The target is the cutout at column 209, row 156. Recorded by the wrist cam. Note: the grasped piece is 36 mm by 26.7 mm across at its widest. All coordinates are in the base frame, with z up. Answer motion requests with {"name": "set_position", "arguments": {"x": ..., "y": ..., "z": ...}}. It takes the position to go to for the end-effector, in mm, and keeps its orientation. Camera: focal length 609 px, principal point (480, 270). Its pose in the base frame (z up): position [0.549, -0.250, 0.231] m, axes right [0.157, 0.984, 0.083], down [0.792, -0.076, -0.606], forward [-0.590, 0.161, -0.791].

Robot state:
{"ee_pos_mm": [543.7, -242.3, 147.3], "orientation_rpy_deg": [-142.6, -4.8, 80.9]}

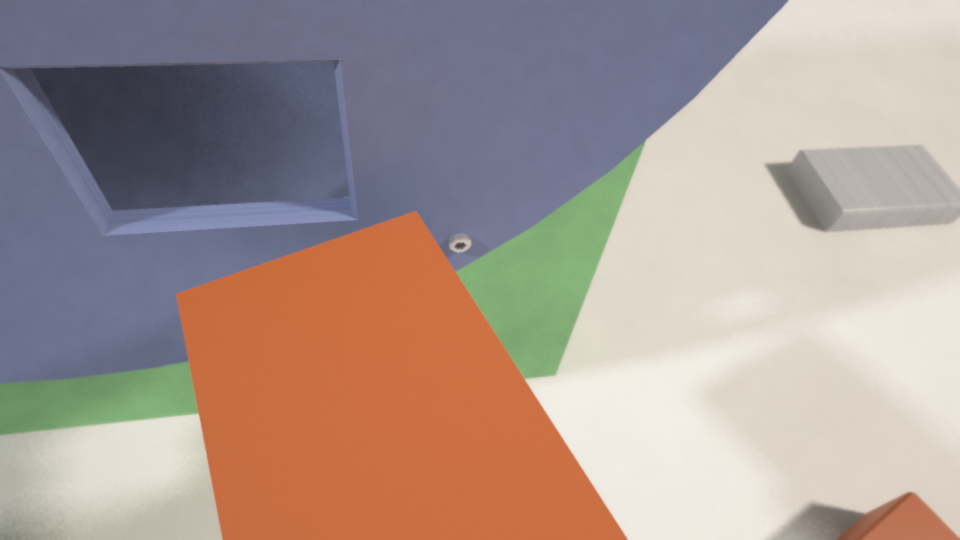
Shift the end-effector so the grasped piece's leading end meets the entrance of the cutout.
{"name": "set_position", "arguments": {"x": 529.8, "y": -256.0, "z": 167.5}}
